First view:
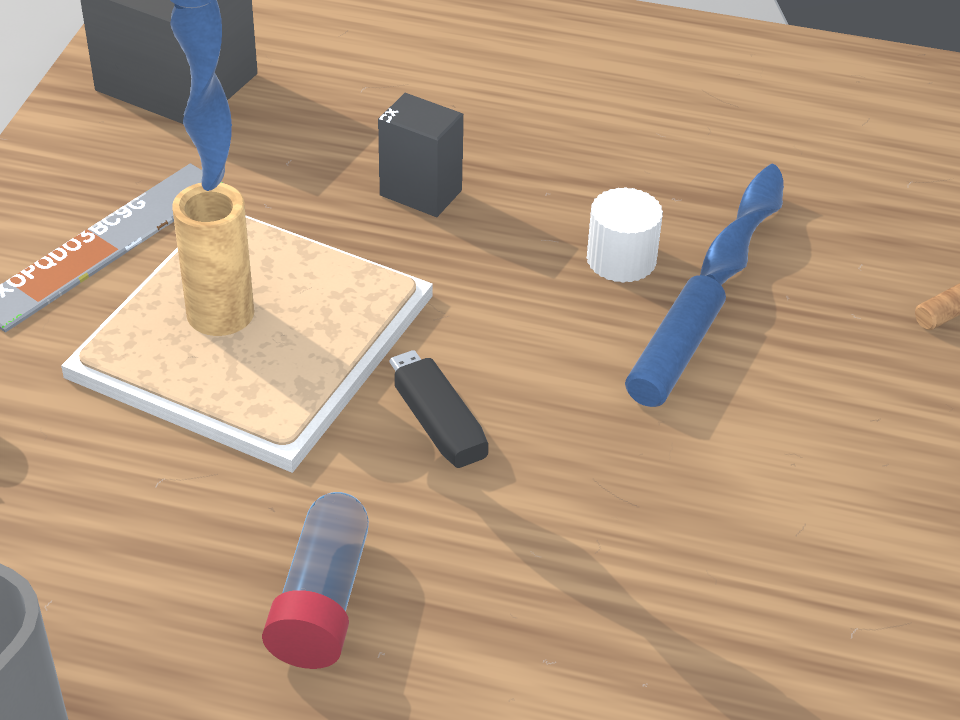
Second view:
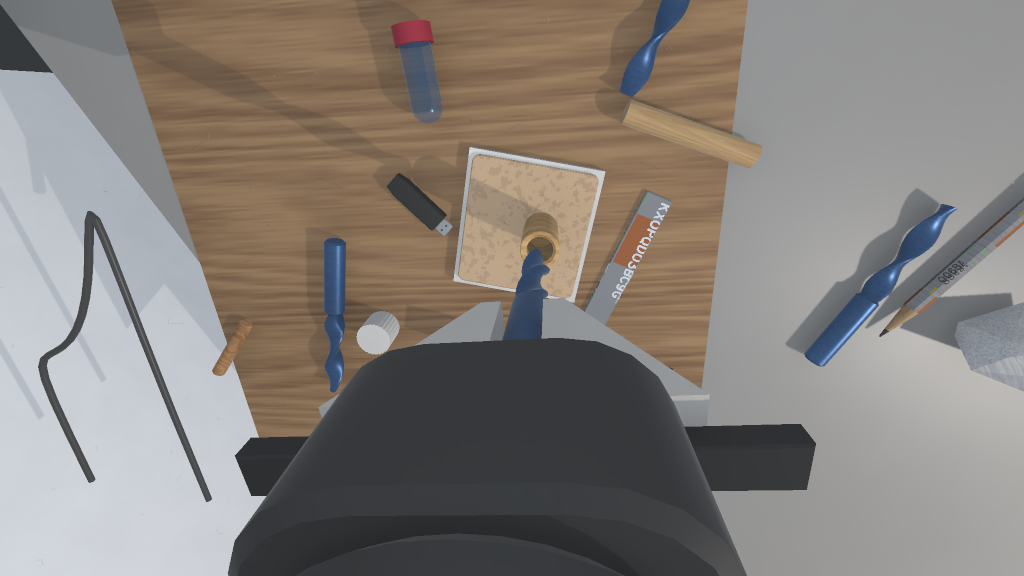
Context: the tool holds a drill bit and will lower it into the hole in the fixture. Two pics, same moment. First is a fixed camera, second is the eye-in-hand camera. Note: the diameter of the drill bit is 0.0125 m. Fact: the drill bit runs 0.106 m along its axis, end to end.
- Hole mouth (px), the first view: (208, 203)
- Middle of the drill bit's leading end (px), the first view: (213, 175)
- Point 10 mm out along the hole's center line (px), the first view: (205, 174)
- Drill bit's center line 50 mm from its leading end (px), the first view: (196, 24)
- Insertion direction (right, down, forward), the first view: [-0.02, 0.71, 0.70]
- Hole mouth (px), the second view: (539, 250)
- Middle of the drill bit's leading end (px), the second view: (537, 261)
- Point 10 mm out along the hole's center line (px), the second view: (539, 257)
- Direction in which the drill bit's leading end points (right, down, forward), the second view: [0.10, -0.33, 0.94]
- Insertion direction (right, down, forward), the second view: [0.07, -0.38, 0.92]
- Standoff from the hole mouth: 8 mm
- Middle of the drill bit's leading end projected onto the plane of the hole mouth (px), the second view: (537, 255)
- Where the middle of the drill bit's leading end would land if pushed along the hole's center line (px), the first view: (215, 198)
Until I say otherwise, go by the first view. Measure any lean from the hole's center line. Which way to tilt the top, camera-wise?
Away from the camera.
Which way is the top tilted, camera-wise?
Toward the camera.
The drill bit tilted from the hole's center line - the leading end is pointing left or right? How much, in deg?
0°
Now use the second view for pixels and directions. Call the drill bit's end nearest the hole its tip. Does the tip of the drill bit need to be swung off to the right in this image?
No.
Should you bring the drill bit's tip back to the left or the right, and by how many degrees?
The left, 2°
